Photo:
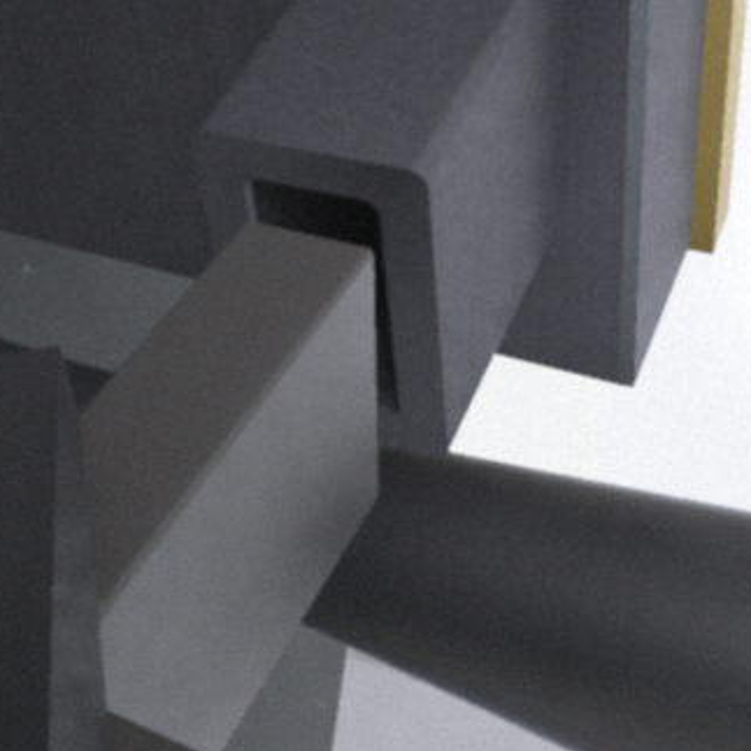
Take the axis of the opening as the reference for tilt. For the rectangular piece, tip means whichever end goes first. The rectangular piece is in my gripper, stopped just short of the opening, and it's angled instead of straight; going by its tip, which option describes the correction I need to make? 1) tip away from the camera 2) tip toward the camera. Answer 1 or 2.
2
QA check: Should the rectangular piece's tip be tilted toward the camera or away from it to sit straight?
The tip should be tilted 8.0° toward the camera.
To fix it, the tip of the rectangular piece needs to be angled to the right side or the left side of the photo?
It needs to be angled to the left side.
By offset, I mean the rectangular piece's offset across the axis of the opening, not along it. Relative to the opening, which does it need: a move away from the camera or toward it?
away
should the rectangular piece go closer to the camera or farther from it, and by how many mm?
farther from the camera, 7.0 mm
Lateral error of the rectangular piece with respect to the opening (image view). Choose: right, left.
Right
